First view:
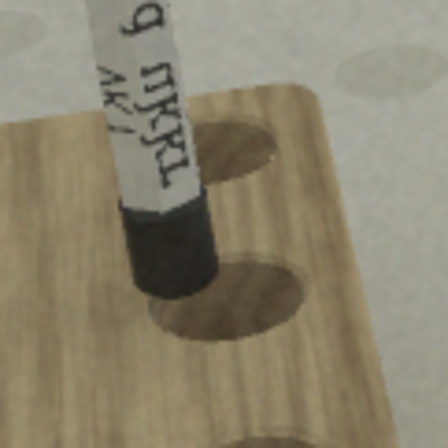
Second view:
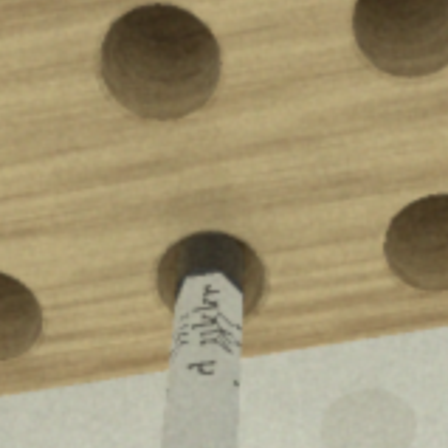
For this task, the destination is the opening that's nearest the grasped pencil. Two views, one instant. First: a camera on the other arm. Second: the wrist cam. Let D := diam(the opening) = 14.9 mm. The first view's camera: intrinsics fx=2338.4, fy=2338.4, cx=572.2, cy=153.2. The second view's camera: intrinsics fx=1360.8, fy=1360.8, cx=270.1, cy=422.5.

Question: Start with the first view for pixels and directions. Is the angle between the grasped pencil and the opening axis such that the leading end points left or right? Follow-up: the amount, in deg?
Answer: 0°

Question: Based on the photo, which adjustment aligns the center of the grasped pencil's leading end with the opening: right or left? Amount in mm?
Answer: 4.8 mm right

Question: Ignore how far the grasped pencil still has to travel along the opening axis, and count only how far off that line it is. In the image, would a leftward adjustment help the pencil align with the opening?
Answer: No

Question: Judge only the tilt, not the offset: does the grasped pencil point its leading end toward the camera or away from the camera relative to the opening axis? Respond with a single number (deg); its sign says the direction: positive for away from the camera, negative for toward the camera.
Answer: 1

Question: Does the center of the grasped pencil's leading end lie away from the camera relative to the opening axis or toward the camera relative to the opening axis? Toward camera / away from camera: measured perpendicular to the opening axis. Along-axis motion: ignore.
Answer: away

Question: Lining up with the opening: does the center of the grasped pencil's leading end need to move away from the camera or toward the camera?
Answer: toward
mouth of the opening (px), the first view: [229, 295]
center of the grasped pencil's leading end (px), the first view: [177, 280]
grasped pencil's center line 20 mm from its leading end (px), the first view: [146, 107]
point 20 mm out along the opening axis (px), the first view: [201, 120]
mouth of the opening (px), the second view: [210, 283]
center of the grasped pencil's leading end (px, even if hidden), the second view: [212, 258]
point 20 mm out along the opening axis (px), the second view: [208, 367]
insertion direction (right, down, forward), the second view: [-0.02, -0.60, 0.80]
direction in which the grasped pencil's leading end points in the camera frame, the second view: [0.00, -0.60, 0.80]
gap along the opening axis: 1.9 mm
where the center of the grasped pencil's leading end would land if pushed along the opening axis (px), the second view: [212, 250]
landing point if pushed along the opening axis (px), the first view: [180, 297]
